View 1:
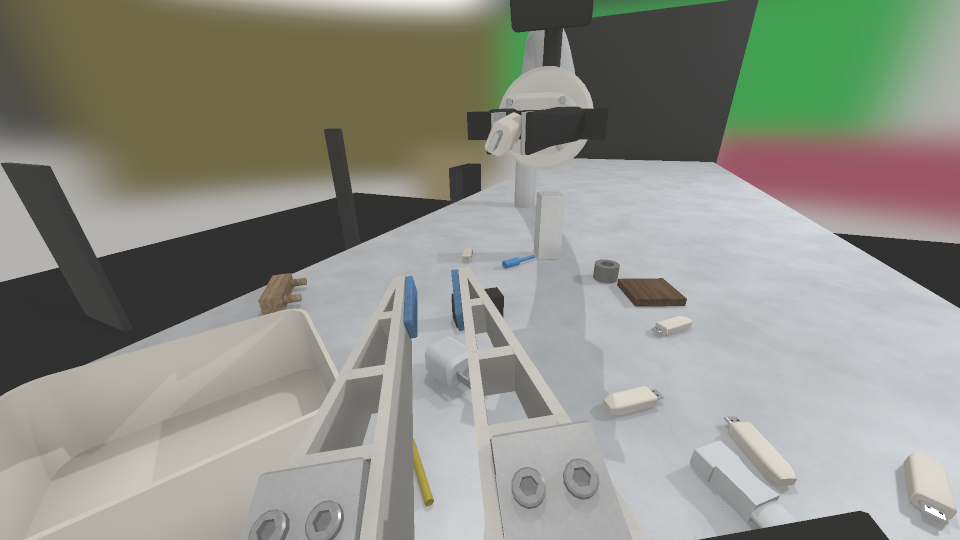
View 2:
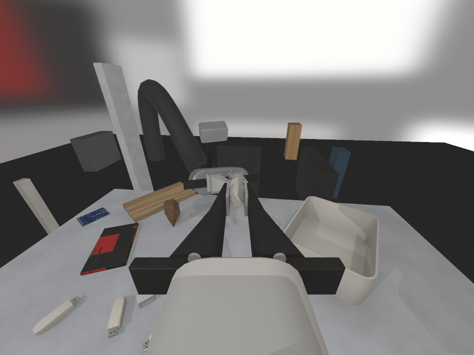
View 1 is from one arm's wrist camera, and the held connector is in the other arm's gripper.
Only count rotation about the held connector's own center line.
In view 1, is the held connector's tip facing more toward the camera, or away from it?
toward

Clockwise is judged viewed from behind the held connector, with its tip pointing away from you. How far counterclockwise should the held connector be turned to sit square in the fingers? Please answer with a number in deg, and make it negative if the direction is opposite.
-26

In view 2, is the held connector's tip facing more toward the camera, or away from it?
away

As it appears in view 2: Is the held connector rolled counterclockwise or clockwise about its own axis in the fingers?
counterclockwise
